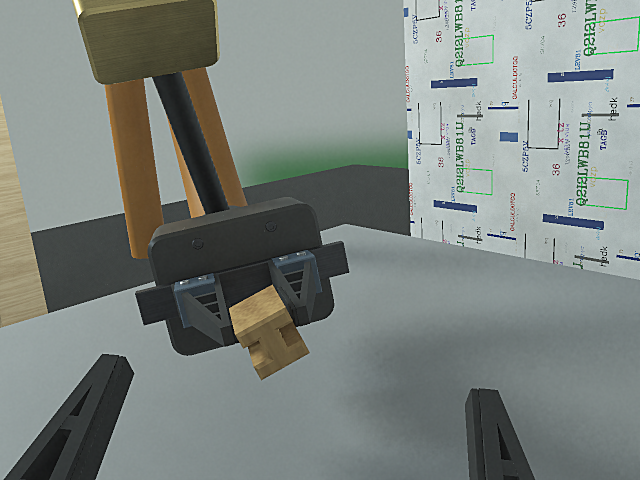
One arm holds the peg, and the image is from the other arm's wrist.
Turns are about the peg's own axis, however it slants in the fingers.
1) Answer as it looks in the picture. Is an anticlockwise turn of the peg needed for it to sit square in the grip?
No

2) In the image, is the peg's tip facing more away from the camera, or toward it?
Toward

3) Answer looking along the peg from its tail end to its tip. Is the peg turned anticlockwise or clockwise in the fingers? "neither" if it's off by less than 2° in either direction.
Clockwise

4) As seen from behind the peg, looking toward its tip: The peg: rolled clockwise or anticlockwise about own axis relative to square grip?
Clockwise

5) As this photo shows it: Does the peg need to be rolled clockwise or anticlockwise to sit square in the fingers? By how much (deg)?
Clockwise, 15°
